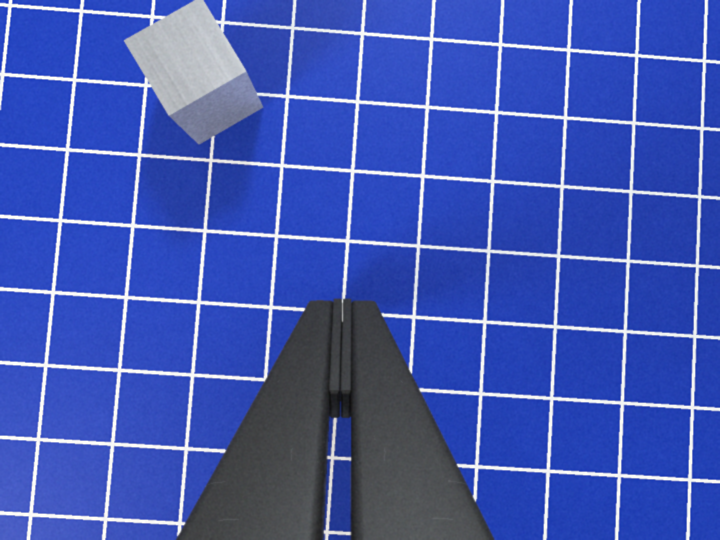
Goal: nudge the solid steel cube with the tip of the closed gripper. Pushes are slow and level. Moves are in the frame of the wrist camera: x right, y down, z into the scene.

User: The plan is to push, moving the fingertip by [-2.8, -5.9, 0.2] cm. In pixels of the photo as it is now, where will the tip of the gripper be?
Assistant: [240, 94]

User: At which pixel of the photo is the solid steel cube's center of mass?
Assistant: [199, 76]

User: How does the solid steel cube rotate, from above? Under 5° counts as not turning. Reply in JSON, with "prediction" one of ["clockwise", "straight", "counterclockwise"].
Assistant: {"prediction": "counterclockwise"}
